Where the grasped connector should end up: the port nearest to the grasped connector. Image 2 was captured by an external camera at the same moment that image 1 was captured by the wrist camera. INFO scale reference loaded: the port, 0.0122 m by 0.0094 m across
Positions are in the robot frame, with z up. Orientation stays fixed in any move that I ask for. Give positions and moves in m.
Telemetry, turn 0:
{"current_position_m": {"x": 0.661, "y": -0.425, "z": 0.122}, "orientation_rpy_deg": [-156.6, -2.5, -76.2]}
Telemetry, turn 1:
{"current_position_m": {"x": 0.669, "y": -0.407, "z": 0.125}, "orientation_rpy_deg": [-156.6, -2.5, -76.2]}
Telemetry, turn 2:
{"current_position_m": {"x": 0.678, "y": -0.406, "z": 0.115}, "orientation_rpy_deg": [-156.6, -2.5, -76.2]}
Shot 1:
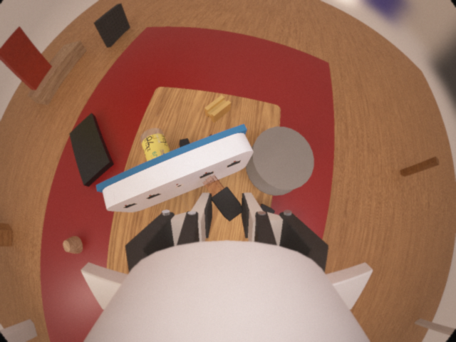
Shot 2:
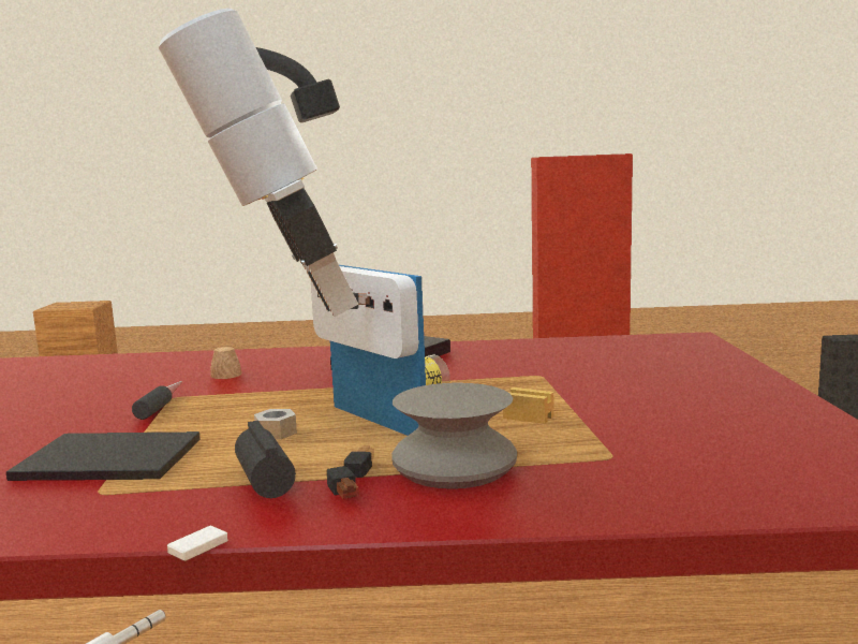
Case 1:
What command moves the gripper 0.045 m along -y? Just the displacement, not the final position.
{"x": 0.000, "y": -0.045, "z": 0.000}
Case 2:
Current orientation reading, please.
[-156.6, -2.5, -76.2]
